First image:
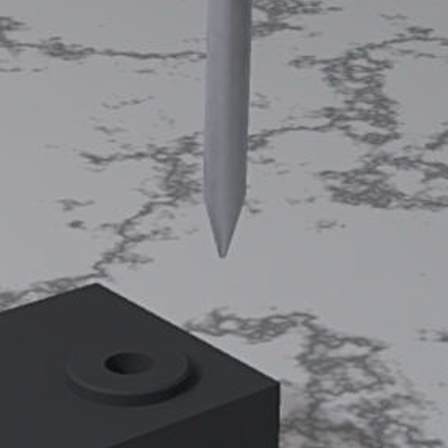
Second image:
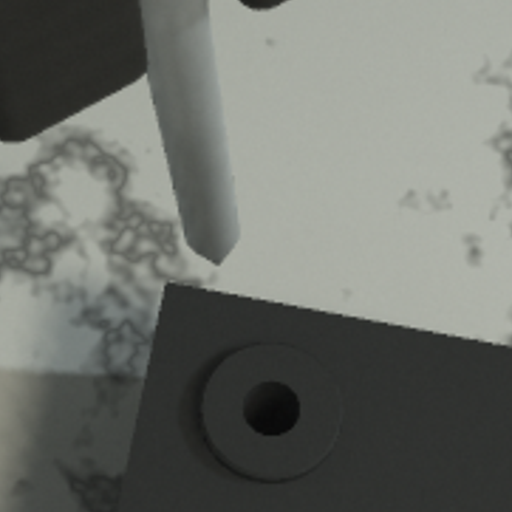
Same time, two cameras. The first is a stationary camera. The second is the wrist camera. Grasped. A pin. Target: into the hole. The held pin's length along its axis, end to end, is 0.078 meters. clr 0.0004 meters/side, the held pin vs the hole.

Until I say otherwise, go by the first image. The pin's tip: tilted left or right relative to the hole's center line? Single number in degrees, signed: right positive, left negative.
-1
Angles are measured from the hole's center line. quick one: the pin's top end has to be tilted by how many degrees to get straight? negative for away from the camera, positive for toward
+5°
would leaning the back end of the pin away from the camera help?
no
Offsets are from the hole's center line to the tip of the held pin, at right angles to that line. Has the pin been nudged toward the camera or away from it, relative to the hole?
Toward it
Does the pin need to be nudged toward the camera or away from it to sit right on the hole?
Away from it
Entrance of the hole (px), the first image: (129, 363)
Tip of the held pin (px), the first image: (222, 257)
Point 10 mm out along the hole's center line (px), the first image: (129, 290)
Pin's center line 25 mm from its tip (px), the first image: (228, 55)
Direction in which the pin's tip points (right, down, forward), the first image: [-0.06, 0.96, 0.28]
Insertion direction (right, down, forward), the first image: [-0.06, 0.93, 0.36]
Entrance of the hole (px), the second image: (271, 408)
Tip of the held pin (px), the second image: (217, 261)
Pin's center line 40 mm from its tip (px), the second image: (180, 63)
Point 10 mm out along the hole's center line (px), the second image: (275, 376)
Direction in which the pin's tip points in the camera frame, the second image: [0.01, 0.18, 0.98]
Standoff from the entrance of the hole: 15.4 mm
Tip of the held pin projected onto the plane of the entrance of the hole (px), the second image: (216, 320)
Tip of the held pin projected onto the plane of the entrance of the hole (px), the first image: (220, 370)
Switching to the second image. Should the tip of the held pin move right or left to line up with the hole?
Right
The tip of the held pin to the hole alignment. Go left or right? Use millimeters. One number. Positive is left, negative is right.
-6.5
